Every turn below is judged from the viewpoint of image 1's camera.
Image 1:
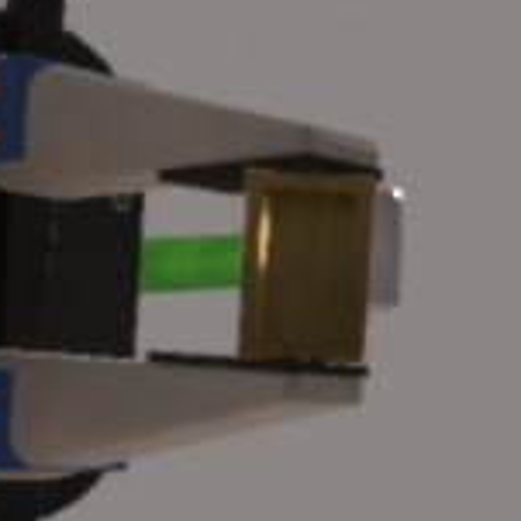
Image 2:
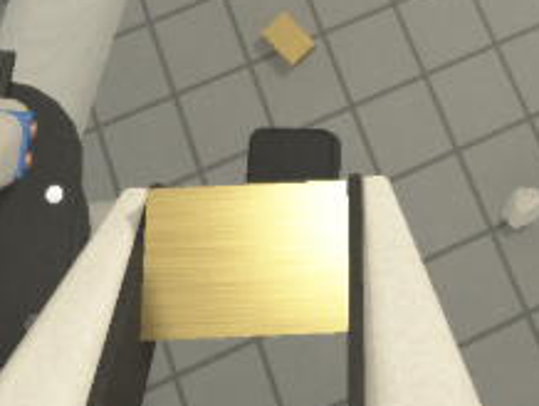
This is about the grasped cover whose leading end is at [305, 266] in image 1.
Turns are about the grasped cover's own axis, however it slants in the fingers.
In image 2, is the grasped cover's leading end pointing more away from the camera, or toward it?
Away
